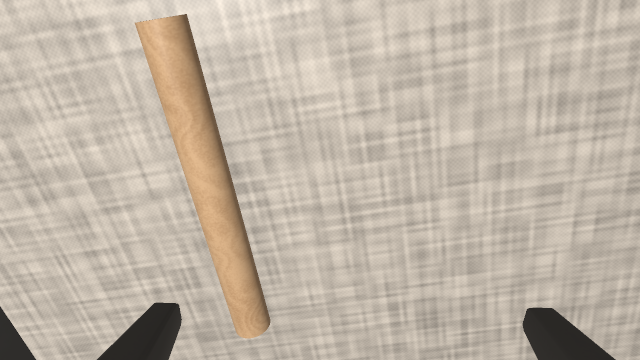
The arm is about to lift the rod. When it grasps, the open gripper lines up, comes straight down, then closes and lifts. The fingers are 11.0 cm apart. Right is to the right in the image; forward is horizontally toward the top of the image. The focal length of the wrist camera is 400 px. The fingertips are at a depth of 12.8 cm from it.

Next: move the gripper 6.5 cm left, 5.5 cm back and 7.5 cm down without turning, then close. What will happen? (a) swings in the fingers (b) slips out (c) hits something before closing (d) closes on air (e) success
e
